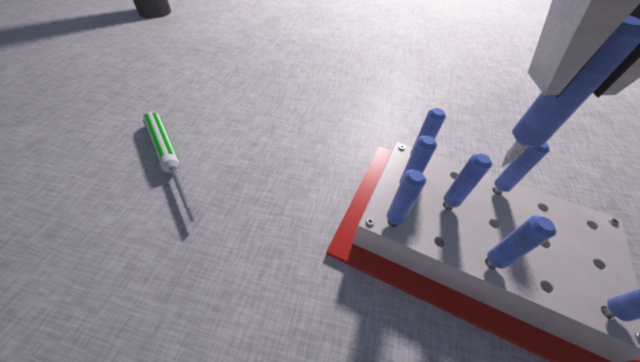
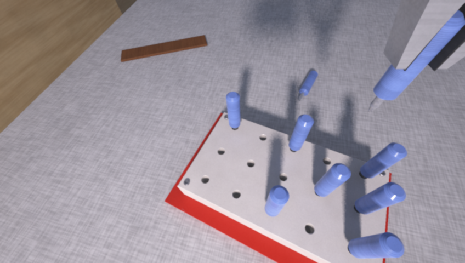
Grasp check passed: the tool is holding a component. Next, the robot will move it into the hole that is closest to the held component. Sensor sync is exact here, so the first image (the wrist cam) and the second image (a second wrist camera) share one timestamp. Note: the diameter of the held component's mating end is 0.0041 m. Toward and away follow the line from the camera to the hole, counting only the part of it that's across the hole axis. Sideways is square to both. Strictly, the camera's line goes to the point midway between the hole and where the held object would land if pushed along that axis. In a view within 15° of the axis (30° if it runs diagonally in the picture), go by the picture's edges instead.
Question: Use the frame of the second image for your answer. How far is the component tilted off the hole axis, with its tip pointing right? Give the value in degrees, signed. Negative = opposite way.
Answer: 0.0
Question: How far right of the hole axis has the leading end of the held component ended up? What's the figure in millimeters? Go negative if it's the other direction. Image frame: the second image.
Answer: 0.7
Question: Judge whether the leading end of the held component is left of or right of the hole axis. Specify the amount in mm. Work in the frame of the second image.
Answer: right, 0.7 mm
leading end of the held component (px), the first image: [502, 166]
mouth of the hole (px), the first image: [440, 241]
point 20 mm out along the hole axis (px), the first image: [455, 224]
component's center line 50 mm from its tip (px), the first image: [619, 29]
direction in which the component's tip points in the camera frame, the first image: [-0.05, 0.63, 0.78]
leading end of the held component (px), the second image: [368, 112]
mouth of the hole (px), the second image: [326, 161]
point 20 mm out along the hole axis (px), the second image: [336, 149]
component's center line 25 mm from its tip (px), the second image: [397, 76]
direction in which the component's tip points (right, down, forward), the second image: [0.05, 0.54, 0.84]
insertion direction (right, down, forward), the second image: [0.05, 0.54, 0.84]
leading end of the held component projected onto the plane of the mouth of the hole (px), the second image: [328, 161]
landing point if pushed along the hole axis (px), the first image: [438, 241]
